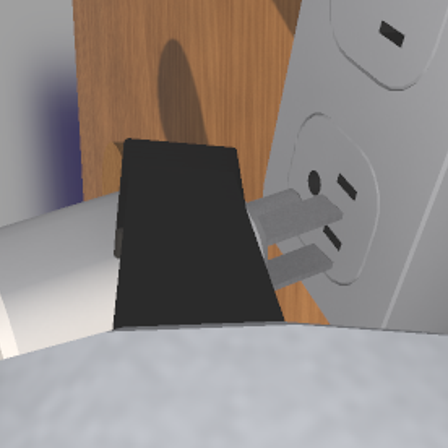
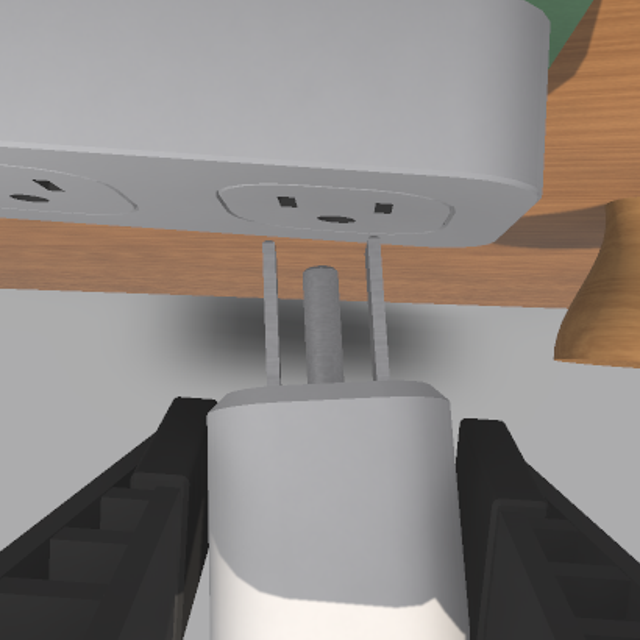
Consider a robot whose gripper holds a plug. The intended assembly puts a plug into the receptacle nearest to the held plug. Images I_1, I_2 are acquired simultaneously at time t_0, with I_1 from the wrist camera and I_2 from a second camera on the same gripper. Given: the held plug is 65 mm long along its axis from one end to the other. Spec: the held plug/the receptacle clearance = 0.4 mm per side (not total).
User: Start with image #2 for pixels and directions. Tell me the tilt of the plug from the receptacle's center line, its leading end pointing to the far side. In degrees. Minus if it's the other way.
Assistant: 9

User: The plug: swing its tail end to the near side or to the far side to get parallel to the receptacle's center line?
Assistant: Far side

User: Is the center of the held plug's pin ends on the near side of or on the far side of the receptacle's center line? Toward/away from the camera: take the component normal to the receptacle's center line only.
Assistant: Near side

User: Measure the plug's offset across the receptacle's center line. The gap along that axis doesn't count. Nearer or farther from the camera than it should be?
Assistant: nearer

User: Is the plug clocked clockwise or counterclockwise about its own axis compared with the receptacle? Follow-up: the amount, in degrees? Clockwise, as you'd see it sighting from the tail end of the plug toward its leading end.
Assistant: Clockwise, 2 degrees

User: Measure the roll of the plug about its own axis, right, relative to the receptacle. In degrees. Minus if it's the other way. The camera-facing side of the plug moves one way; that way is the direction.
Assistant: 2

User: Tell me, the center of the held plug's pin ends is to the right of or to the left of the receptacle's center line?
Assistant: Left

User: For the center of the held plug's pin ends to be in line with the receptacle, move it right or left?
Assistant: Right

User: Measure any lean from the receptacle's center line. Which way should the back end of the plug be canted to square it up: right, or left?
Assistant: It should be canted left.

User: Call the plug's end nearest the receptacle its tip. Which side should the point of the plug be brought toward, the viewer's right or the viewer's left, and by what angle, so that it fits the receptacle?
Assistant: The viewer's right, 7°

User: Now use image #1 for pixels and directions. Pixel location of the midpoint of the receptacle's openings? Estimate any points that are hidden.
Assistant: (327, 198)

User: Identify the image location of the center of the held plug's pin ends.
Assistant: (313, 215)

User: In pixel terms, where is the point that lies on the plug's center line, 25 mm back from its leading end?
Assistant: (201, 255)

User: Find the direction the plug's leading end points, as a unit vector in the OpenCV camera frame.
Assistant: [0.90, -0.28, 0.33]

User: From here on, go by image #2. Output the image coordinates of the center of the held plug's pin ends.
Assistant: (320, 256)

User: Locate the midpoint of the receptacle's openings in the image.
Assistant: (335, 212)

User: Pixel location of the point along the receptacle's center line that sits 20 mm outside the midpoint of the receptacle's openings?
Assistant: (325, 358)

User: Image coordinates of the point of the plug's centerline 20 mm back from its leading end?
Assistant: (328, 412)

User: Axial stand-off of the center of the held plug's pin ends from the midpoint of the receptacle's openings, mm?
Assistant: 7.2 mm

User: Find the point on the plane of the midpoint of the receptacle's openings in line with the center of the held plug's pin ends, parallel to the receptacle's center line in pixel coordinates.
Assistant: (324, 202)

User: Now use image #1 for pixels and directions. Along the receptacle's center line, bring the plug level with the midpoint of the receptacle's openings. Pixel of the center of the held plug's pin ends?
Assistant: (345, 211)

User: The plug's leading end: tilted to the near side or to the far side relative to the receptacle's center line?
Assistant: Far side

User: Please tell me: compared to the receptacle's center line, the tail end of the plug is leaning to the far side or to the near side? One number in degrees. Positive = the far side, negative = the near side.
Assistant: -3
